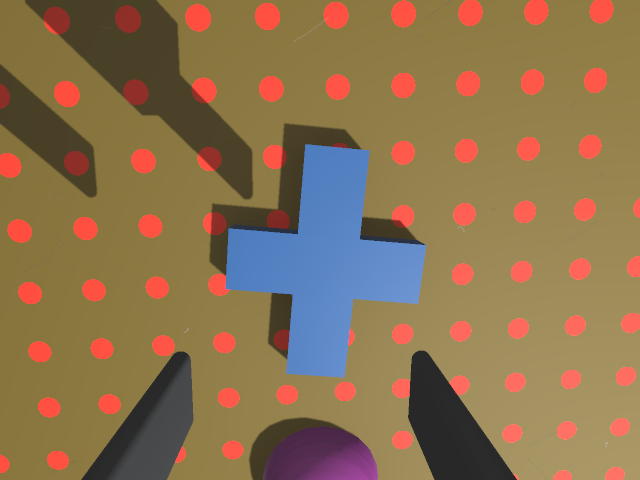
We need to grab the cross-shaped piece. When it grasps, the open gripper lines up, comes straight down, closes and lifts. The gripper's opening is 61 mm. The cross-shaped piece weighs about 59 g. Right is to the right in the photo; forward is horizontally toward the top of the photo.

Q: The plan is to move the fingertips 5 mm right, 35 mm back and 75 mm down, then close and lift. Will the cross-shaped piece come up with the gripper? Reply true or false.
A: true
